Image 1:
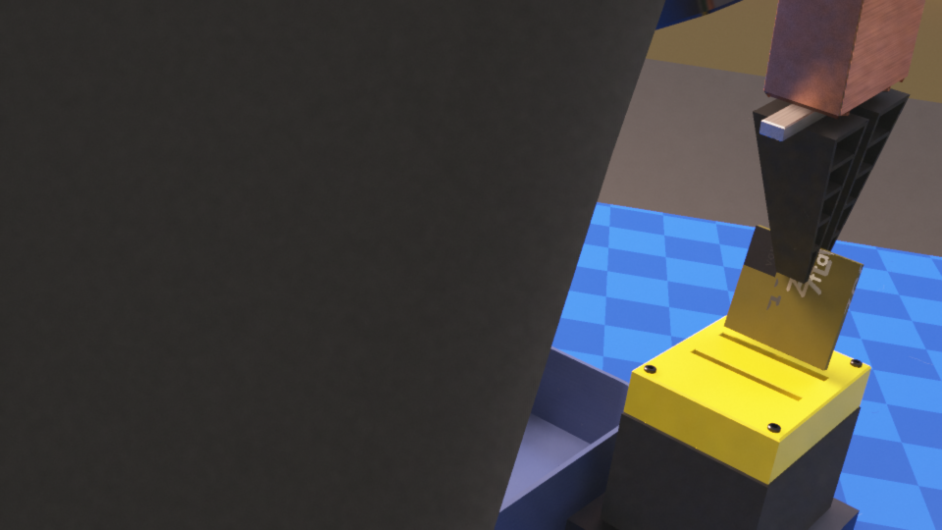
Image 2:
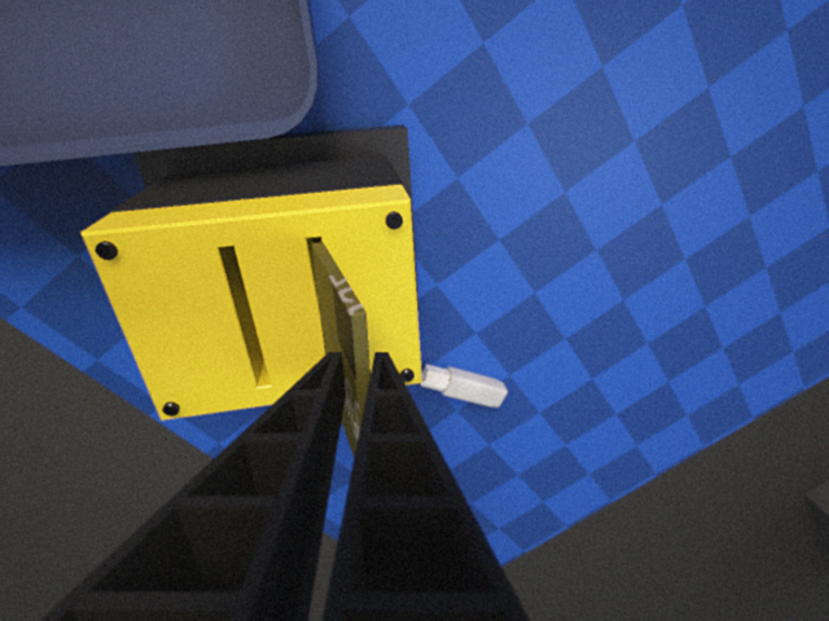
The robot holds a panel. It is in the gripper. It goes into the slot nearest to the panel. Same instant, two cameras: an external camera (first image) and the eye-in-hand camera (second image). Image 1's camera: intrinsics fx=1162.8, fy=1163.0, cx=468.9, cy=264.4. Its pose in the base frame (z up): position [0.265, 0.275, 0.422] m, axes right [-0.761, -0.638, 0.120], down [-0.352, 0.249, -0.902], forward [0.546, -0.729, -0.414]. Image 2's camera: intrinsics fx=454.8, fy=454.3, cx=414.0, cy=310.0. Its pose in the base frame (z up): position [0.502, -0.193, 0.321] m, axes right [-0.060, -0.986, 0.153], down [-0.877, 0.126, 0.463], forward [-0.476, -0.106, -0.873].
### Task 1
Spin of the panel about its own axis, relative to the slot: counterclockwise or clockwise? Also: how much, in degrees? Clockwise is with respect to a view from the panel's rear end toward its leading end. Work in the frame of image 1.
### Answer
3 deg clockwise
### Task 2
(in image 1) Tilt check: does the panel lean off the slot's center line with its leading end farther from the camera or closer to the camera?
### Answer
closer
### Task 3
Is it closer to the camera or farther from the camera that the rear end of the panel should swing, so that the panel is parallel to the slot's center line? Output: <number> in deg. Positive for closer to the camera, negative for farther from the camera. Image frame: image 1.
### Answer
11
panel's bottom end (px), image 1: (773, 347)
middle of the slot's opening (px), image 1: (772, 355)
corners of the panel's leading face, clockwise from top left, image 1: (723, 326), (726, 325), (827, 370), (823, 371)
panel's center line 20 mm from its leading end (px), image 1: (787, 306)
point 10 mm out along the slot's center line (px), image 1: (777, 336)
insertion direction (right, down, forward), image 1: [-0.12, 0.90, 0.41]
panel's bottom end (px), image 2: (325, 318)
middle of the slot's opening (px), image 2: (326, 312)
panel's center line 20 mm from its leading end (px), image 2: (339, 349)
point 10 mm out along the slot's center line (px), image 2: (326, 328)
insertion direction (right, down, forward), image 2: [-0.15, -0.46, 0.87]
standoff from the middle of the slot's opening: 4.2 mm
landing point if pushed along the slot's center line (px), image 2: (326, 312)
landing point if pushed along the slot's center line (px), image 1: (771, 355)
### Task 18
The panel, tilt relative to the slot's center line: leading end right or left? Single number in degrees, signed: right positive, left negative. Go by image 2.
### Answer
-11
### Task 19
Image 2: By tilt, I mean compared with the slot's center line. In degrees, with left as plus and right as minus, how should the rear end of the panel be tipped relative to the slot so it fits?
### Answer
+11°
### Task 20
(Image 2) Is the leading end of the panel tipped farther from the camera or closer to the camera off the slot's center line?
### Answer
farther
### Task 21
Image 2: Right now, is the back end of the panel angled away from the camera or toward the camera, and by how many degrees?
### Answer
Toward the camera, 3 degrees
